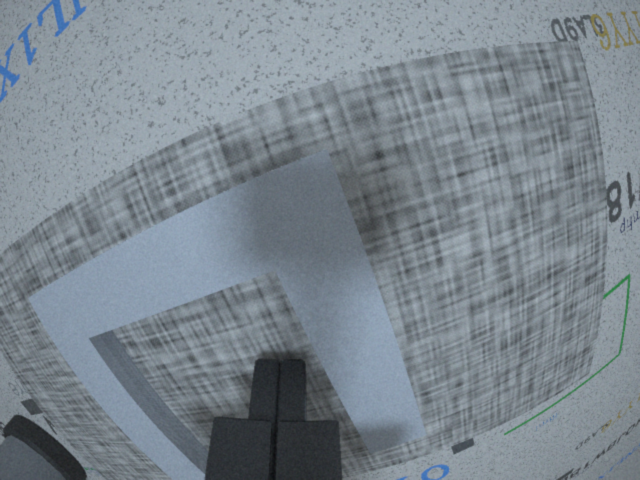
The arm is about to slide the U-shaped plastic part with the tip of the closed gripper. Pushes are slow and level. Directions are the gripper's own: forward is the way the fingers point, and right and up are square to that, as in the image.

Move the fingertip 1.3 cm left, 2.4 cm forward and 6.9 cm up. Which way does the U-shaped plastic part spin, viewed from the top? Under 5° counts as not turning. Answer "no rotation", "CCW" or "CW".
CCW

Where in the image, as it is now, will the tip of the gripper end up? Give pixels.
(232, 184)

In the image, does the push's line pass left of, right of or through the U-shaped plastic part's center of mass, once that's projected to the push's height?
Right of it

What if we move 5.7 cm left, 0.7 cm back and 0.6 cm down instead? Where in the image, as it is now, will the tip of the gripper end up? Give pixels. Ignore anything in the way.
(156, 378)

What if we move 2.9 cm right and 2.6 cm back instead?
(358, 424)
